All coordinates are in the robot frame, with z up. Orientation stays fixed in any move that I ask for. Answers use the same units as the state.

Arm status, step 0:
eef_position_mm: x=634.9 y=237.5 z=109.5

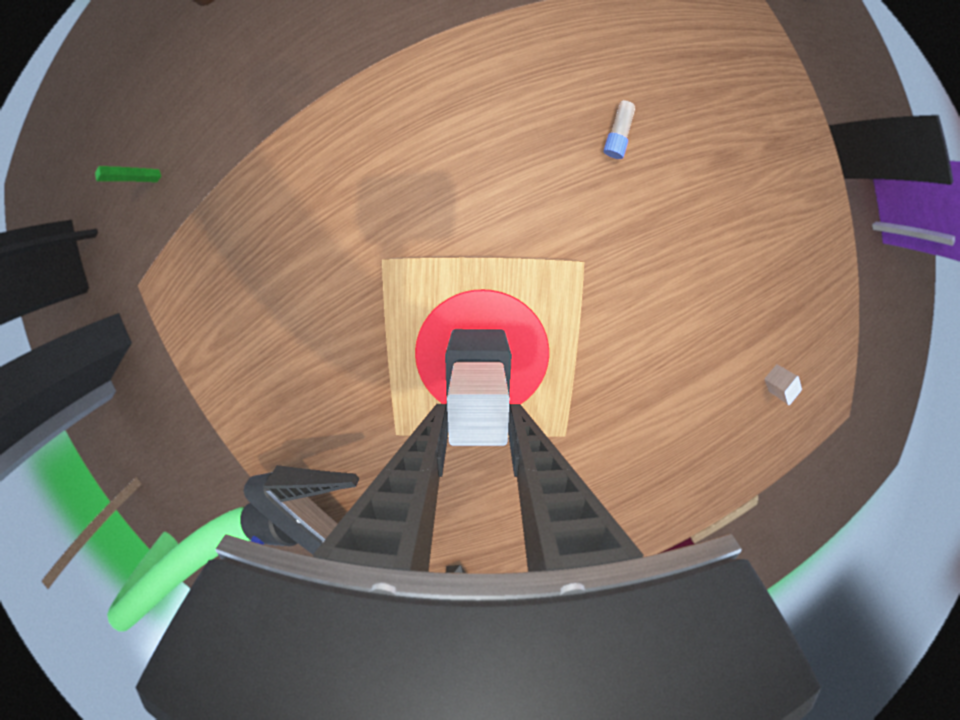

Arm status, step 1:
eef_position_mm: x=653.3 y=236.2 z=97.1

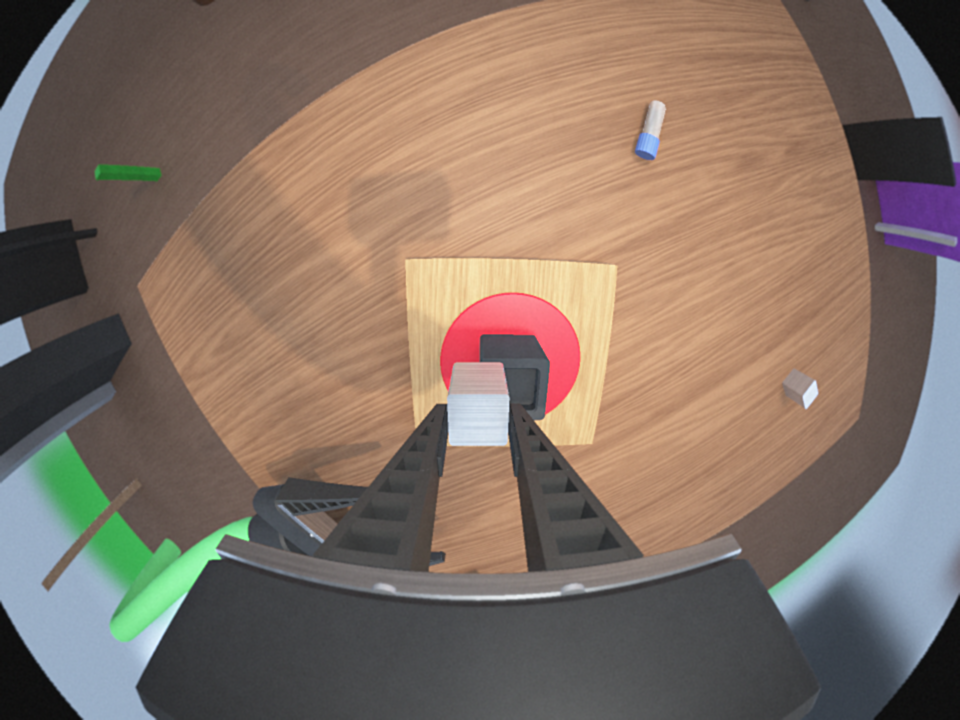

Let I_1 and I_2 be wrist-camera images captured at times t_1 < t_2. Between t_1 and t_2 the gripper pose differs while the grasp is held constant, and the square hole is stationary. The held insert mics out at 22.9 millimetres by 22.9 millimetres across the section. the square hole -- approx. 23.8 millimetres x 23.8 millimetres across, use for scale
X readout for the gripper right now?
653.3 mm

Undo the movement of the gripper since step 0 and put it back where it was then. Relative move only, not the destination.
x=-18.4 y=1.3 z=12.4
